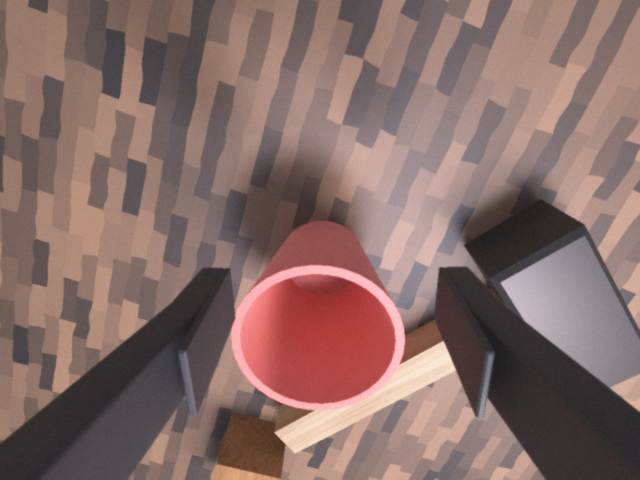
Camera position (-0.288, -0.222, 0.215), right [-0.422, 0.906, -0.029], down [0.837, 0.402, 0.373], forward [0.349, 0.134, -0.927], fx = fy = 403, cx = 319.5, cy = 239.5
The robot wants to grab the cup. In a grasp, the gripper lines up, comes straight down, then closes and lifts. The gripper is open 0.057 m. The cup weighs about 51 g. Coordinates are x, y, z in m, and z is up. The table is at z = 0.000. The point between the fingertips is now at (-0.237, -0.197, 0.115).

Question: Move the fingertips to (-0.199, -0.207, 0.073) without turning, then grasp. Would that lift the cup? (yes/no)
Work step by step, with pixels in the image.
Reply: Open fingertips: (201, 306) and (340, 306)
Their height above the table: 0.073 m
Way in: clear.
The fingers overlap it by 0.007 m from their tips.
Width at the pads: 0.011 m
Once gripped, the pads press on it about 10° from head-on.
Weight: about 51 g
Center of mass: (320, 291), 0.032 m horizontally from the middle of where it's gripped
The pads can hold that.
Answer: yes

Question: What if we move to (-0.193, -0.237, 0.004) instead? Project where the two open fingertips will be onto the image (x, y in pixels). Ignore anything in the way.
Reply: (185, 231) and (285, 231)
